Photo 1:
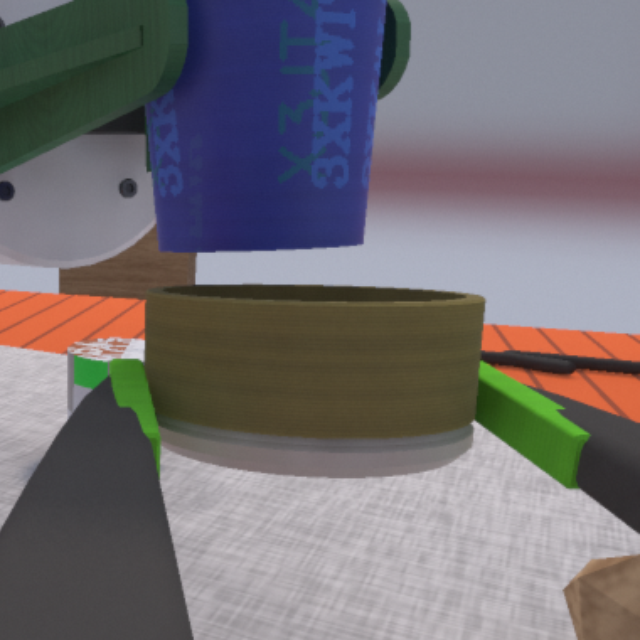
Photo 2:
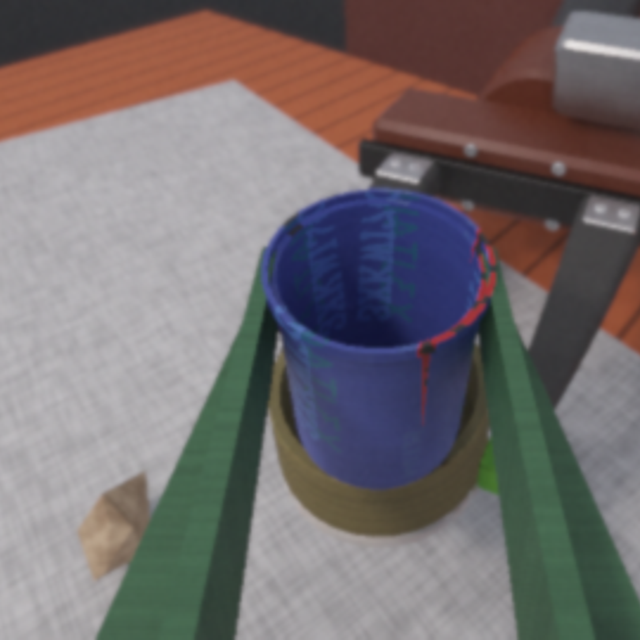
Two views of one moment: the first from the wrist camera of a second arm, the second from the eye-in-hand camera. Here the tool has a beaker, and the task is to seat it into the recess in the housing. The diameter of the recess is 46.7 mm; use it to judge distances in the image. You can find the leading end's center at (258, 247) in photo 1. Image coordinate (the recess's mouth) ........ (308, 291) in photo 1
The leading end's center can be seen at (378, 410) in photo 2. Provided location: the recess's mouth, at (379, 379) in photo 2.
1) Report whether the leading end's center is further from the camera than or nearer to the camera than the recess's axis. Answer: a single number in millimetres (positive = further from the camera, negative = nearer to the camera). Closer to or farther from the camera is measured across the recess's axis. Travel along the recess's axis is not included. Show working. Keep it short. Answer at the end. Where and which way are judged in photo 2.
Photo 2: leading end at (378, 410), recess at (379, 379)
Photo 1: leading end at (258, 247), recess at (308, 291)
Let g be the gap along the axis, d the offset away from photo 2's camera, and s the offset to the right in photo 2
s ≈ -0.7 mm
In photo 2 it looks -6.3 mm out along the axis: 0.63 g + 0.78 d = -6.3
In photo 1 it looks 7.5 mm out along the axis: 1.0 g - 0.04 d - 0.04 s = 7.5
Solving: g = 6.9 mm, d = -13.7 mm
=> -13.7
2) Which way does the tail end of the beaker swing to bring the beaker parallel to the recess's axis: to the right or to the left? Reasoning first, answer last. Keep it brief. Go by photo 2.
Leading end at (378, 410)
30 mm back along its center line: (378, 309)
If it were straight, that would be at (370, 309)
The difference has a component of 8.3 px to the right
At about 5.17 px/mm, that's 8.3 / 5.17 = 1.6 mm
Its tail end leans asin(1.6 / 30) = 3° that way, so its leading end points to the left
=> left
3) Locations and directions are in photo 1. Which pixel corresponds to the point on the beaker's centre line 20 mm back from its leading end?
(258, 125)
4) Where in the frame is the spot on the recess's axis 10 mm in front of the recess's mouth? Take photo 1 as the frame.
(311, 227)
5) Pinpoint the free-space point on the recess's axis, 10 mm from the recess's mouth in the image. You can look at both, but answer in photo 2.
(376, 349)
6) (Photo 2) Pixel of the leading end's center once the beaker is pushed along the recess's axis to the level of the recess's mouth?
(379, 431)
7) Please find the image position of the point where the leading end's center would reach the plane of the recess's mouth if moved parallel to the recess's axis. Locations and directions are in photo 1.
(257, 287)
